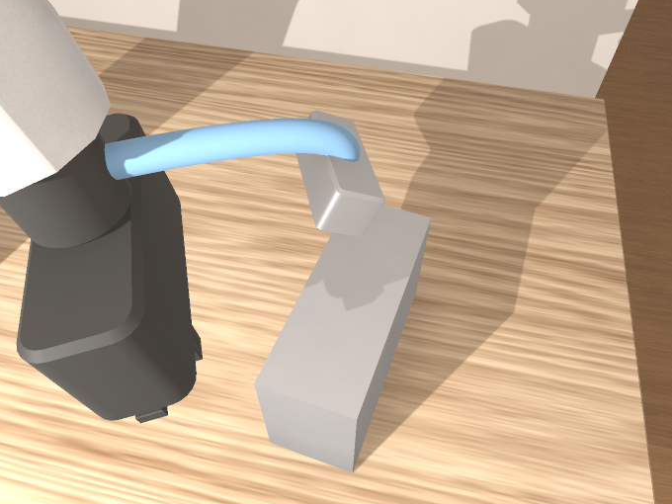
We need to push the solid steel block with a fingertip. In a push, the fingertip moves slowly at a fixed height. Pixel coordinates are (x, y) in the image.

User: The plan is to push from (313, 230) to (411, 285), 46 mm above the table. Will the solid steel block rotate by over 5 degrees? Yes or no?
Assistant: Yes

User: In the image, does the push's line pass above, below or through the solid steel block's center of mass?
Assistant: Above it

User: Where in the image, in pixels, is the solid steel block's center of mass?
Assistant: (351, 329)
